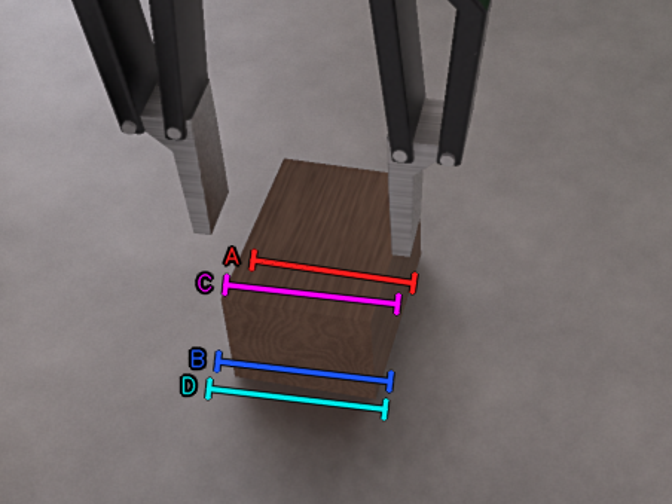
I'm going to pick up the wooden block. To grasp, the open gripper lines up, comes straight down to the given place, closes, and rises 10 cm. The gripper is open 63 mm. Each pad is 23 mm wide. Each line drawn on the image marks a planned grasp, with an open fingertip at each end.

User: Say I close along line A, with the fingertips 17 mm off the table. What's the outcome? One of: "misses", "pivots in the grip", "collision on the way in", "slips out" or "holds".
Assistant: holds
